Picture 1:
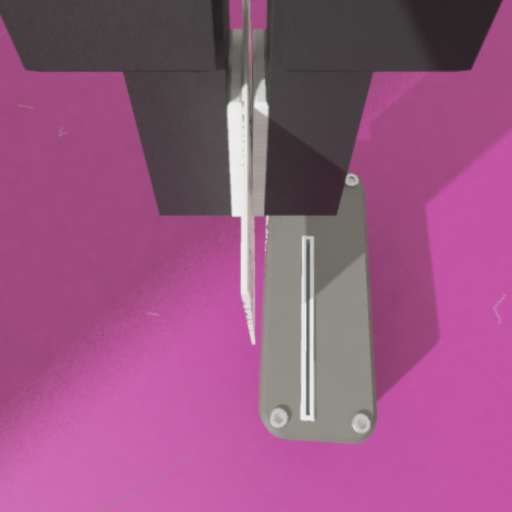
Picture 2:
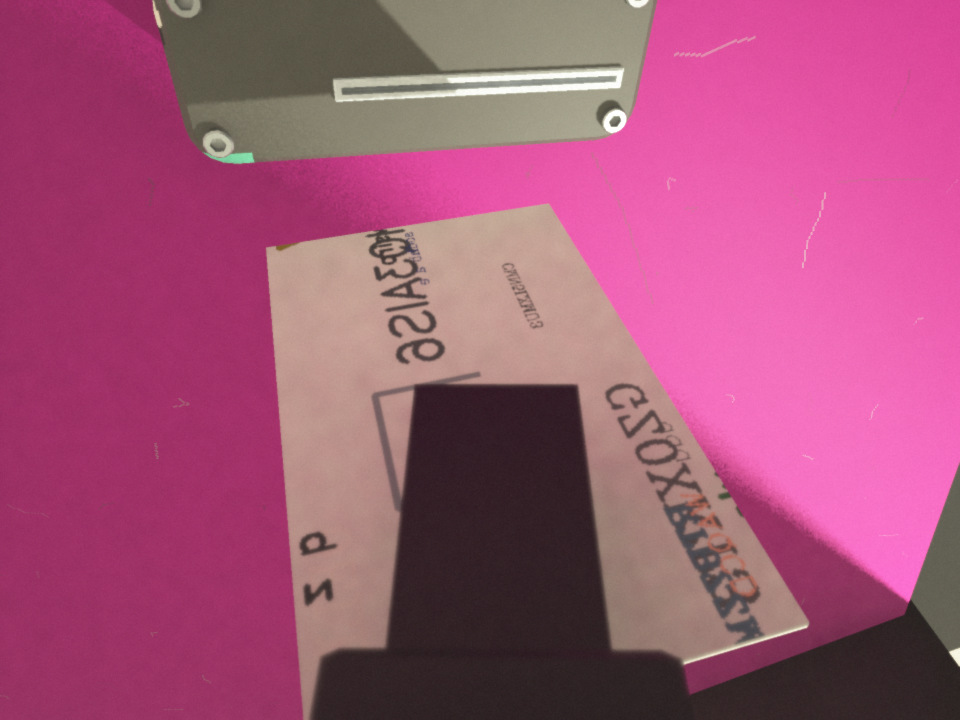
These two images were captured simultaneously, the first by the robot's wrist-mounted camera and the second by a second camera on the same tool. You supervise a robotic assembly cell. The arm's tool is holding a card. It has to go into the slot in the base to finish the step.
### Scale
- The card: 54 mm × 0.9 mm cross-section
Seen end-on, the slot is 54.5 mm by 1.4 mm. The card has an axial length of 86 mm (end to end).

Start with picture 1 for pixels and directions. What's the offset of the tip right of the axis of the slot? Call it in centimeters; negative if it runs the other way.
-1.8

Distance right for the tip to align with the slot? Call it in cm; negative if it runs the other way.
1.8

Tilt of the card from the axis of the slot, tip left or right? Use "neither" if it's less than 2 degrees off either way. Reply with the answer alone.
neither

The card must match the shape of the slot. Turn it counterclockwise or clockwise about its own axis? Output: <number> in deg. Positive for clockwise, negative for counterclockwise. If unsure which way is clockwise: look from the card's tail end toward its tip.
3

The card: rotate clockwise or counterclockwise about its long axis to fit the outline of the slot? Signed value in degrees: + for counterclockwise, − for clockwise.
-3

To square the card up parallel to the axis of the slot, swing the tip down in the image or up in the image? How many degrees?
Down, 2 degrees

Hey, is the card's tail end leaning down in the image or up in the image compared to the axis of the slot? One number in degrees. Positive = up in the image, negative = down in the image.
-2

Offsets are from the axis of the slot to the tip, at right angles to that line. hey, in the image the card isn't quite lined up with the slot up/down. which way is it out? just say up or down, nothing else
up

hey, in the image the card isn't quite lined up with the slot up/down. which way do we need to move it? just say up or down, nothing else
down
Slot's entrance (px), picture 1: (308, 320)
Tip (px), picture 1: (253, 250)
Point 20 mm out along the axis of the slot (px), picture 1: (316, 310)
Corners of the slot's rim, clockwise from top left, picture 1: (306, 241), (310, 242), (310, 412), (305, 411)
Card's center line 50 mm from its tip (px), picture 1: (250, 190)
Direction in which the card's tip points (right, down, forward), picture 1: [0.02, 0.40, 0.91]
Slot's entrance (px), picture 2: (484, 84)
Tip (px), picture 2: (412, 226)
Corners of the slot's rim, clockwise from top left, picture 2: (346, 87), (612, 75), (611, 82), (347, 94)
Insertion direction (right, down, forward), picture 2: [-0.23, -0.68, 0.70]
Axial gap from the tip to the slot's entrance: 1.8 cm
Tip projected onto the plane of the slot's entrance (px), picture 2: (399, 180)
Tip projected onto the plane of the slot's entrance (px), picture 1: (252, 264)

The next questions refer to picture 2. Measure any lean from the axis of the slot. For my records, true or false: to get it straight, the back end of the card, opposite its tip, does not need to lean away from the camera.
True

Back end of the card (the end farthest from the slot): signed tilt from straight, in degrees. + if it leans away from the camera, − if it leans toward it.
2°
